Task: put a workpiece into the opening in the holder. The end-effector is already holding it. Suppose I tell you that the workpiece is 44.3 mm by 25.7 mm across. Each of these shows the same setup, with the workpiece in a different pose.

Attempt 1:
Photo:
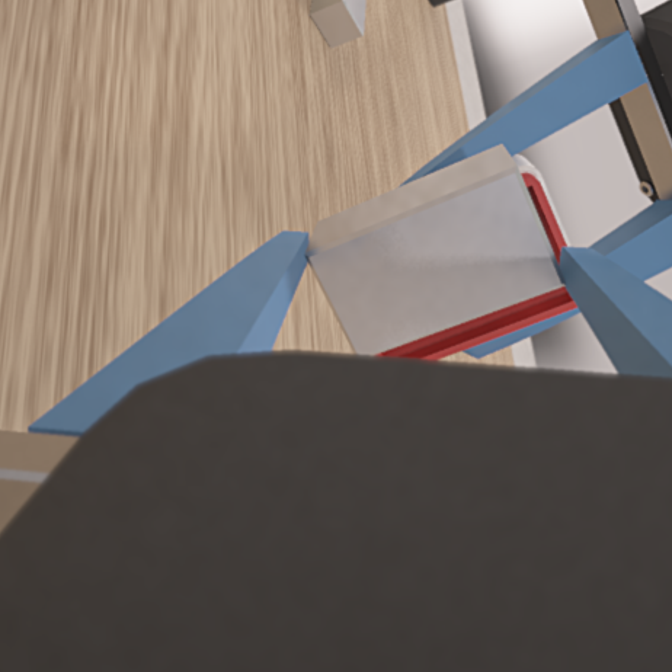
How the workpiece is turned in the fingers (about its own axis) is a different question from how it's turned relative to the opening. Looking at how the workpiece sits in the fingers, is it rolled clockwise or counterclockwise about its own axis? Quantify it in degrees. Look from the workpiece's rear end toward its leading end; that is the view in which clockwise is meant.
Counterclockwise, 27°

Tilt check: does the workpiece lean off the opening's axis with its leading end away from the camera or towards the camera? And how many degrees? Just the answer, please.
Towards, 3°

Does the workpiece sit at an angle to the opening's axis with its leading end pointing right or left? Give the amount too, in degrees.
Right, 1°
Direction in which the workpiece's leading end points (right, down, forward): [0.12, -0.27, 0.96]

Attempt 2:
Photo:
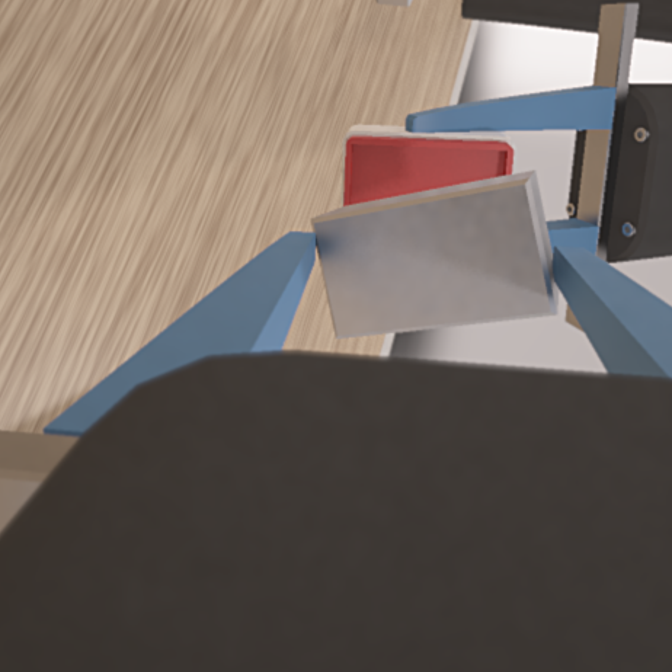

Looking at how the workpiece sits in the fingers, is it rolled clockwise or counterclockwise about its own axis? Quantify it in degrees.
Counterclockwise, 15°

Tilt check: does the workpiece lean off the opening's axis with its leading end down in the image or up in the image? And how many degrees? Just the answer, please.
Down, 6°

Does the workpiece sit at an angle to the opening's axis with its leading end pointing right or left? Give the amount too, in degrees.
Right, 14°
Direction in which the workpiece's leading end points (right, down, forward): [0.35, -0.10, 0.93]

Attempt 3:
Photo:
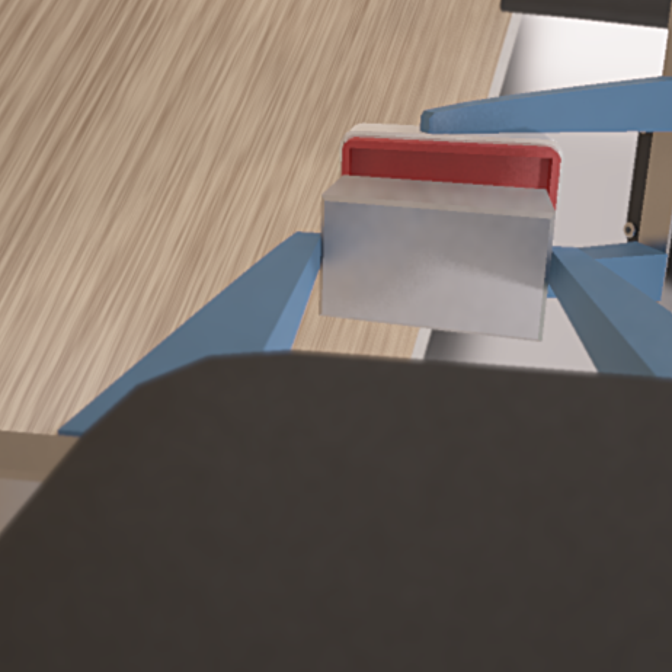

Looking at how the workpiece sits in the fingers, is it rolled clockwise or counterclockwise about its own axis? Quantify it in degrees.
0°

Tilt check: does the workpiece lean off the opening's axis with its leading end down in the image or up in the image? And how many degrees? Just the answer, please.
0°

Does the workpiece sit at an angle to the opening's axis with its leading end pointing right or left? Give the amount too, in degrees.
Right, 3°
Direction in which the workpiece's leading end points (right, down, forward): [0.22, -0.22, 0.95]
